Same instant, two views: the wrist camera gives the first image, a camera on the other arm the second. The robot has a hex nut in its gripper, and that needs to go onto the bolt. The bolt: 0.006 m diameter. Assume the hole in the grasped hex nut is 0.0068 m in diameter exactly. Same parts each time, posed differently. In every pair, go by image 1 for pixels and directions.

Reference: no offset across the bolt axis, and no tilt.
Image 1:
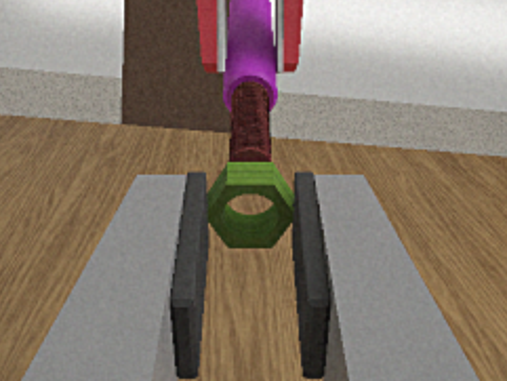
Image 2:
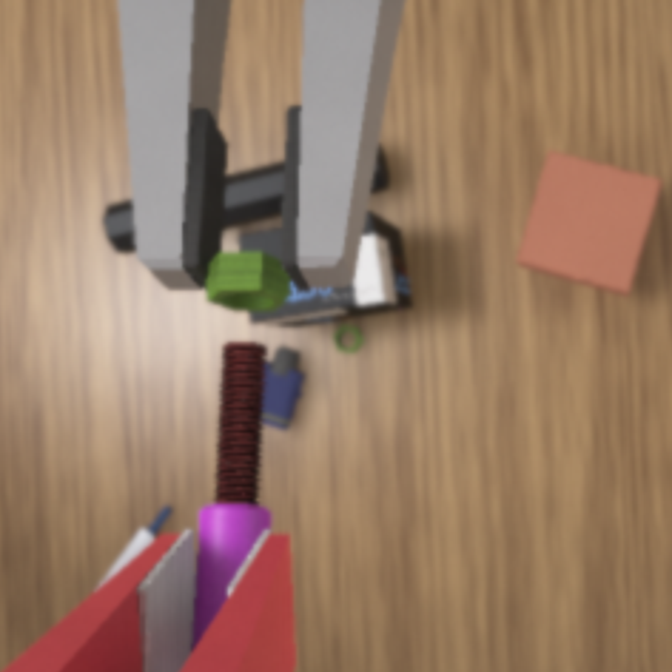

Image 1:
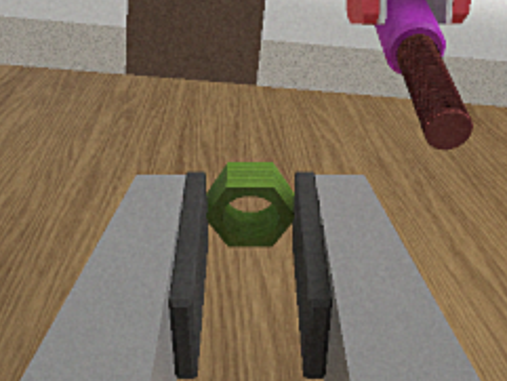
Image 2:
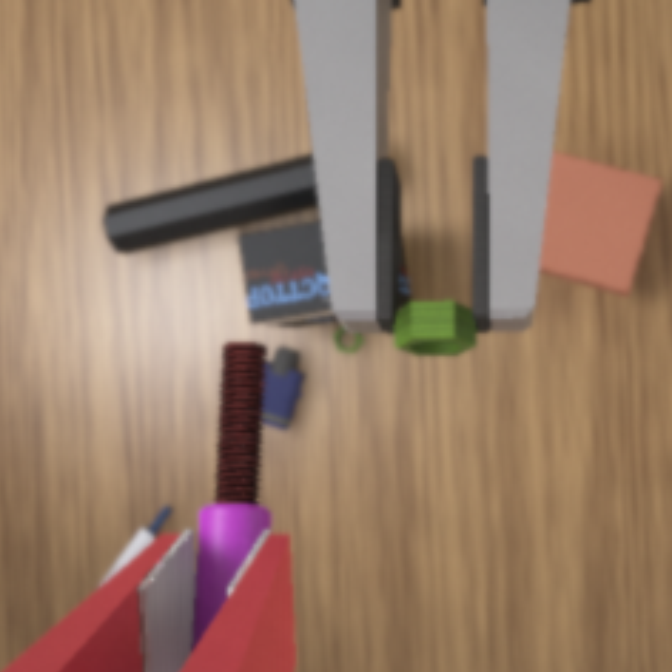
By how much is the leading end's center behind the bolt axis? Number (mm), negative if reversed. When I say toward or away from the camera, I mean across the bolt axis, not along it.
2.1
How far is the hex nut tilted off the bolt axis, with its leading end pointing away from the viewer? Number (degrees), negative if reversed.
0
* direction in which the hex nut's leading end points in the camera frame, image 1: [0.00, -0.62, 0.78]

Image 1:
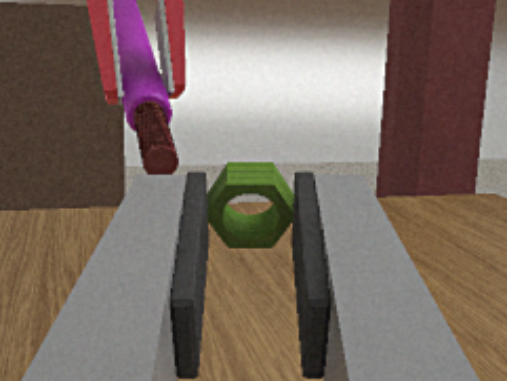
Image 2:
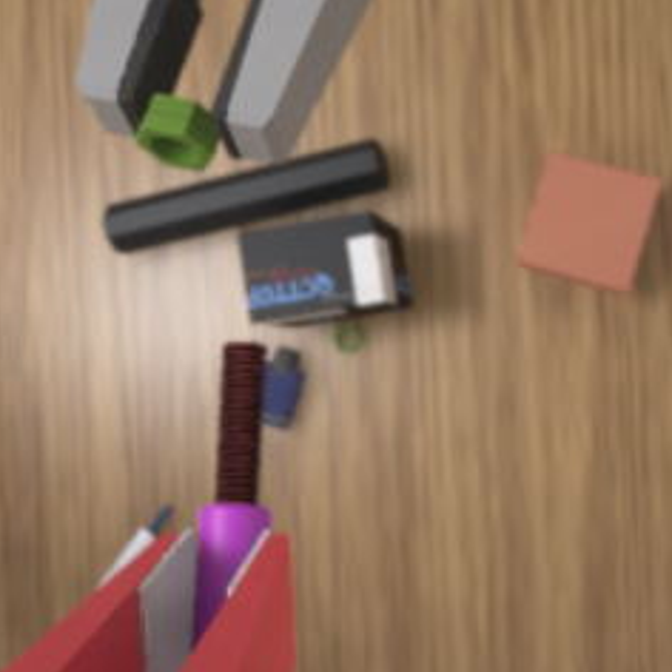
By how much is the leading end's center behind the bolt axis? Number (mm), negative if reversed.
-4.0
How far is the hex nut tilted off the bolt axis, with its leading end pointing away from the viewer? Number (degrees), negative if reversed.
-3
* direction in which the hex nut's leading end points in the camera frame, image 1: [0.00, -0.56, 0.83]

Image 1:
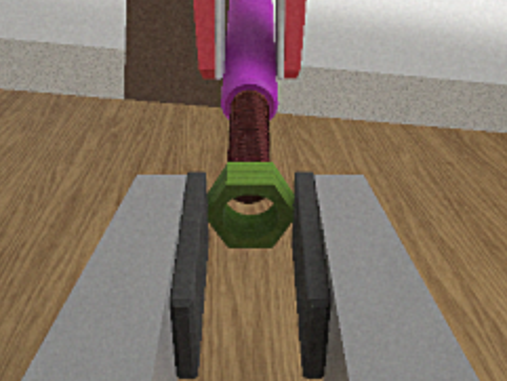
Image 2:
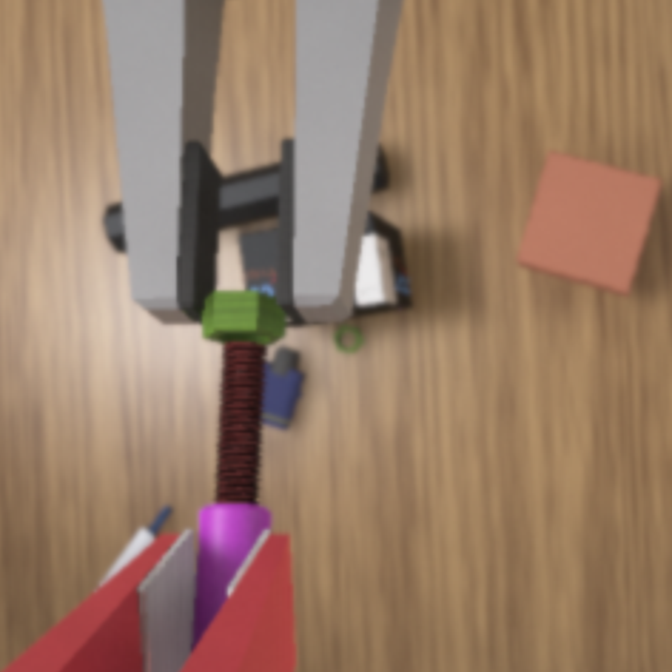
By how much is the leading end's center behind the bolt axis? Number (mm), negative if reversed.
0.1
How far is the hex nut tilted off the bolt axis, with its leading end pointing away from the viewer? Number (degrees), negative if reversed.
2
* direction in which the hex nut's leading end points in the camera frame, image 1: [0.00, -0.56, 0.83]

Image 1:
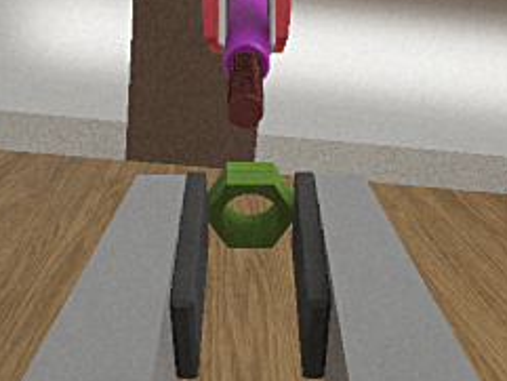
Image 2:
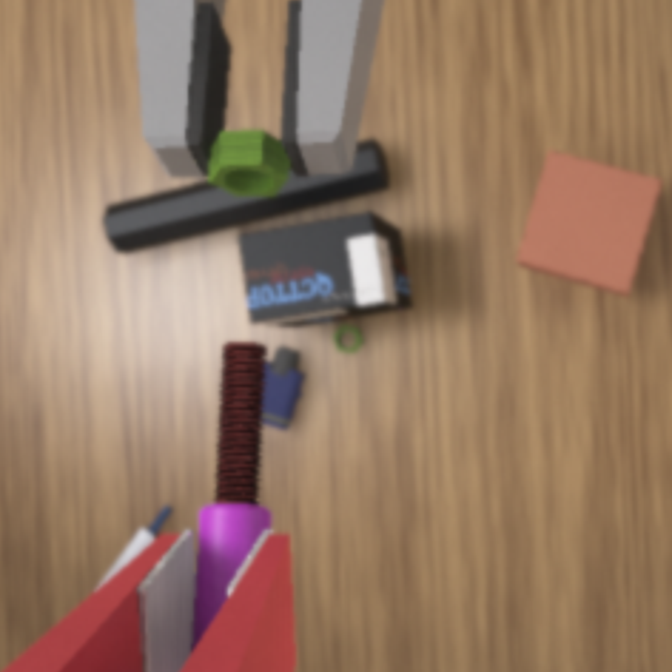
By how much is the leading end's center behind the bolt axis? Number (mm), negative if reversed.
0.7
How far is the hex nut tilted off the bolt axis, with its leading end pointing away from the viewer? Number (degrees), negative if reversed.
-4
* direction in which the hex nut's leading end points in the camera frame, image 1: [0.00, -0.56, 0.83]
